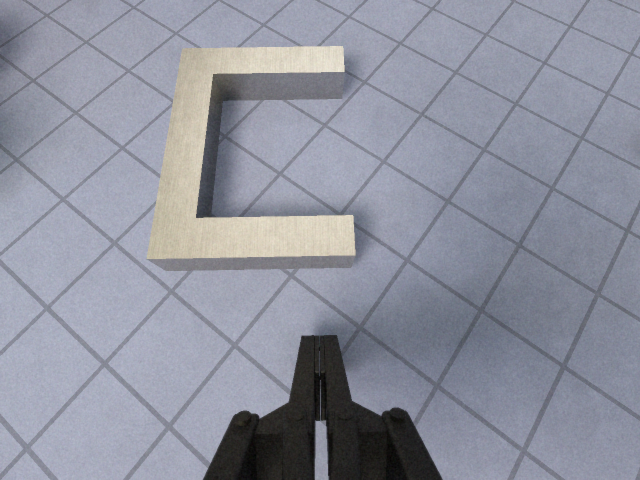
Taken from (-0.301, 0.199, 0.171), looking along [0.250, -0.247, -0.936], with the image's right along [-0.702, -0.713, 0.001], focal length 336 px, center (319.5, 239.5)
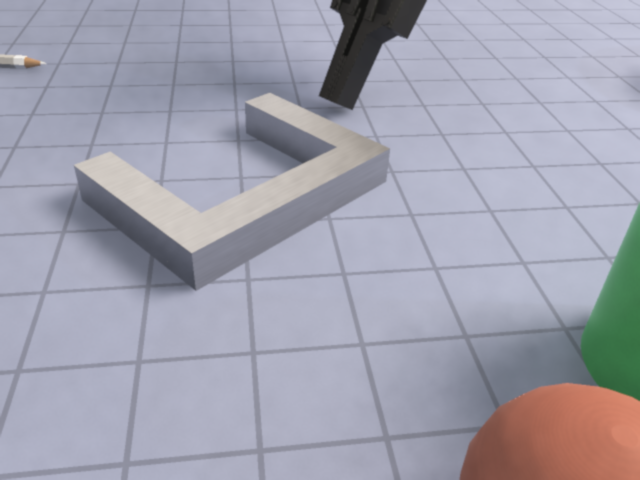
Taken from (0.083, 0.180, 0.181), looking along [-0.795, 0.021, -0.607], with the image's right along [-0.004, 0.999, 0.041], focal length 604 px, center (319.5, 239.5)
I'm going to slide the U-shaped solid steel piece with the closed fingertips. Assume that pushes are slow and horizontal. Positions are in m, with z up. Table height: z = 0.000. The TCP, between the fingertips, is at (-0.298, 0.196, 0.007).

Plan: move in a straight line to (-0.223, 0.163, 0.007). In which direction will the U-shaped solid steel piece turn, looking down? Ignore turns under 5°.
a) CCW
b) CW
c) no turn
c

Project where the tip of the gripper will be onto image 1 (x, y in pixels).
(265, 206)
